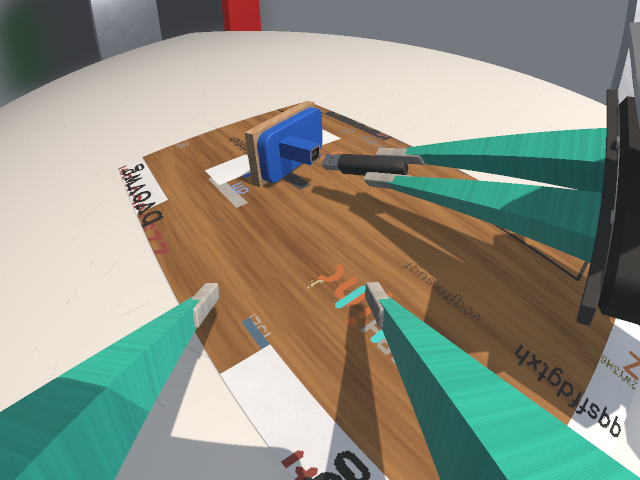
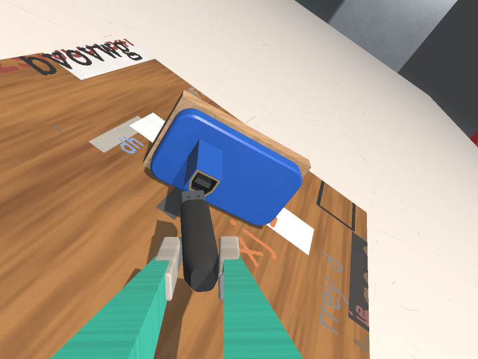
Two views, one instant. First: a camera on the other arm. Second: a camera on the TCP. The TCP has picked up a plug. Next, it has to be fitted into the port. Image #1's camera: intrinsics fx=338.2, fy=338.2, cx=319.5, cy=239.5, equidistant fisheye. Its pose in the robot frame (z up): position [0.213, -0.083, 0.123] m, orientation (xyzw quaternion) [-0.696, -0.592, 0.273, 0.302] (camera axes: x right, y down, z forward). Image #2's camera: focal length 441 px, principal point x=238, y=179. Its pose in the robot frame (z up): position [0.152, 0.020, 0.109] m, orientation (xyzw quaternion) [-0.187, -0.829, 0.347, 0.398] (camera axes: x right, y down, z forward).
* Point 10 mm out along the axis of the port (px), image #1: x=328, y=158
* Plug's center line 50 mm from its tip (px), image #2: x=202, y=276
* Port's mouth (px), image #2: x=202, y=184
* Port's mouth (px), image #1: x=315, y=154
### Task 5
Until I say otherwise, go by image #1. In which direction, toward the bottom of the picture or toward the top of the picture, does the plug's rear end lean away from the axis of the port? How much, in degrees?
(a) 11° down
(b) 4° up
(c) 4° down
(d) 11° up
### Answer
d
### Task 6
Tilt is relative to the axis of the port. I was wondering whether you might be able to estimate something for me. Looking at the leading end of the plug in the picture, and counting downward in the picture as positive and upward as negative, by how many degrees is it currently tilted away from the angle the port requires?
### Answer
+11°
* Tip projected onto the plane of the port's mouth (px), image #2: x=194, y=185
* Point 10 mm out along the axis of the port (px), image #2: x=201, y=199
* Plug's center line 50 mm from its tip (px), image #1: x=402, y=168
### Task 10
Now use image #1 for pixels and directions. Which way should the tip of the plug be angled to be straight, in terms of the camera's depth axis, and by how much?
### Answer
Toward the camera, 7°
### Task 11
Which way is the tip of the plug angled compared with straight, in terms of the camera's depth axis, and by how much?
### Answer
Away from the camera, 7°
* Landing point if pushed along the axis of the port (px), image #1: x=313, y=159
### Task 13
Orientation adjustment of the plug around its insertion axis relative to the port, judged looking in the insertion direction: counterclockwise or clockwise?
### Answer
clockwise
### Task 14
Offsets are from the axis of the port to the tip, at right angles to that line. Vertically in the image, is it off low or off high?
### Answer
Low
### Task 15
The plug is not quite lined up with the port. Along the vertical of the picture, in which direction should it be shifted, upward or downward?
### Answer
Upward
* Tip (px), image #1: x=325, y=162
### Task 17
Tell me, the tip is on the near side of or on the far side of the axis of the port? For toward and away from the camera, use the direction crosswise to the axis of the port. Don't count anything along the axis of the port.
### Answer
Near side
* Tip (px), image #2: x=193, y=199
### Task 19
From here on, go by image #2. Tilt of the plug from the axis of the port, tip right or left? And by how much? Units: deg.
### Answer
Left, 5°
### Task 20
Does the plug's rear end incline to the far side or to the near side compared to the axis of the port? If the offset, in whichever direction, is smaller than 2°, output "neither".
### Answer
Near side
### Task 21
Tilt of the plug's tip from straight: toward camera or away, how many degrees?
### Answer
Away, 11°
